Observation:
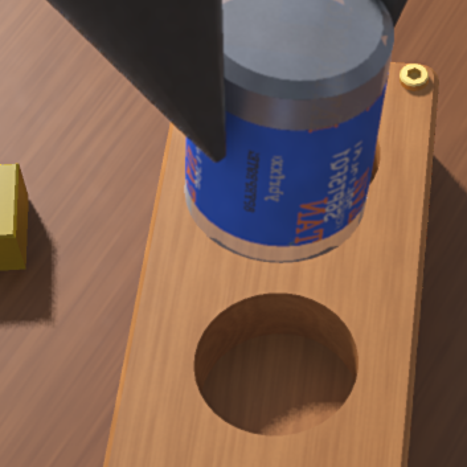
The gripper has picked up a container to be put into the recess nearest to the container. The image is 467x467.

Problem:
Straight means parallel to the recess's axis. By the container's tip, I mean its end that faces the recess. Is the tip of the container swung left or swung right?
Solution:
It's swung left.
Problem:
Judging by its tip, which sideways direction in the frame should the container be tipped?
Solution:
Right
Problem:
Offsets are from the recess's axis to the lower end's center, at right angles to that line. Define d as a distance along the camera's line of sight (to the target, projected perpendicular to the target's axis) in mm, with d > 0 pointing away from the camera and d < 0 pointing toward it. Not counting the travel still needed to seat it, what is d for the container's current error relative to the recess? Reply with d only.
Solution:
6
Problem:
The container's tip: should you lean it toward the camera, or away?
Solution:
away
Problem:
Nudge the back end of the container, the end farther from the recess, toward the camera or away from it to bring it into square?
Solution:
Toward the camera
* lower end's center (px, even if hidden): (274, 200)
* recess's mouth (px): (276, 362)
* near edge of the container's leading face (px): (280, 261)
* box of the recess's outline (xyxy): [193, 292, 358, 435]
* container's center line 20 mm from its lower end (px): (283, 118)
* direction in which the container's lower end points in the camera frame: [-0.09, 0.60, 0.79]
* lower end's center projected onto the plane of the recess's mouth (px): (283, 334)
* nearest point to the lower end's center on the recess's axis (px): (266, 231)
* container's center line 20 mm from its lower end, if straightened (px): (270, 127)
